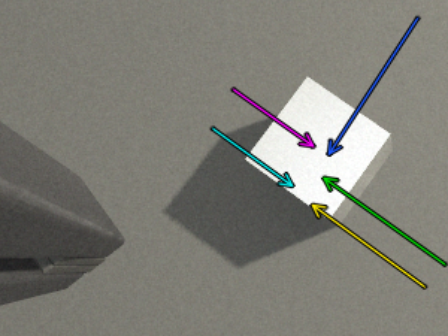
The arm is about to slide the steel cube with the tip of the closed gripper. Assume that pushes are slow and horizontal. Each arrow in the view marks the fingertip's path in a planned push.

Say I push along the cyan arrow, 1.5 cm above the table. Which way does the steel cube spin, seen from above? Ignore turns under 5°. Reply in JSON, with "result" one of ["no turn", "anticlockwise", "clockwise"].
{"result": "anticlockwise"}
